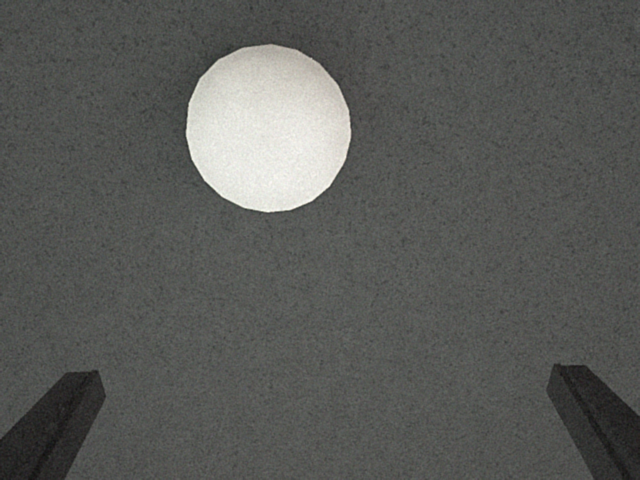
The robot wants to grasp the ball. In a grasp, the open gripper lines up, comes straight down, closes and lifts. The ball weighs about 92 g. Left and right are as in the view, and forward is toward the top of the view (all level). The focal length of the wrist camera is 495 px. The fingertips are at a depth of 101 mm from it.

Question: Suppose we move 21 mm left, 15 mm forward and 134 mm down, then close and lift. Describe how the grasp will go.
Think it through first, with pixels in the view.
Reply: Open fingertips: [167, 132] and [379, 128]
Their height above the table: 25 mm
Way in: clear.
The fingers overlap it by 41 mm from their tips.
Width at the pads: 66 mm
Once gripped, the pads press on it head-on.
Weight: about 92 g
Center of mass: [269, 131], 3 mm horizontally from the middle of where it's gripped
The pads can hold that.
Answer: It's held firmly, and lifts cleanly.
